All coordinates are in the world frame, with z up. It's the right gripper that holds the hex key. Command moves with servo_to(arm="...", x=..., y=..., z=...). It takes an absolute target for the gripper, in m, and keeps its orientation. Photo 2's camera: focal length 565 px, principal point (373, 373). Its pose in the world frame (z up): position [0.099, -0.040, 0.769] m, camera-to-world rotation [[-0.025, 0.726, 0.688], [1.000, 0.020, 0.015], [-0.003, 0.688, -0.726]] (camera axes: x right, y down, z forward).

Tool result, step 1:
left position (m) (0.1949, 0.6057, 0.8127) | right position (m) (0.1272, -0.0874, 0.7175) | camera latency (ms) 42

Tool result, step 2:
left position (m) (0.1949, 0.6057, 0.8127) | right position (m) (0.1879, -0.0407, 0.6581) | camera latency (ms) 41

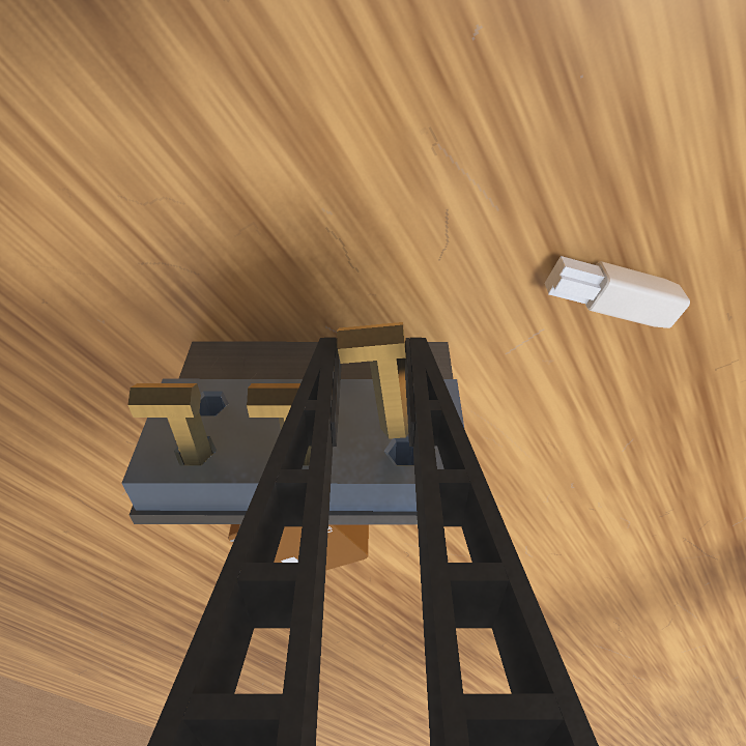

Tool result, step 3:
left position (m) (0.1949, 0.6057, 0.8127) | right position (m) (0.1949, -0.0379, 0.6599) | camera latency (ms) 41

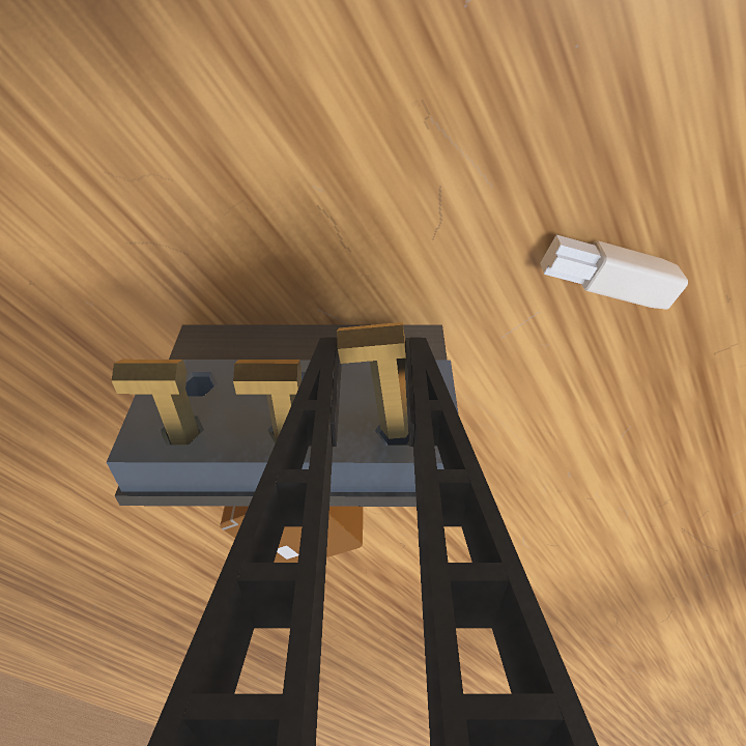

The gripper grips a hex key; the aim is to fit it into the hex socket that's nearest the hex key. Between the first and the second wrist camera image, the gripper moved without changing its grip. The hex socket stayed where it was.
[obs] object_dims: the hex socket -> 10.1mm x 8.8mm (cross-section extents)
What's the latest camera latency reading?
41 ms

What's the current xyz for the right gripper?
(0.1949, -0.0379, 0.6599)

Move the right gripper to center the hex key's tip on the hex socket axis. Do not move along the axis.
servo_to(arm="right", x=0.1949, y=-0.0379, z=0.6601)
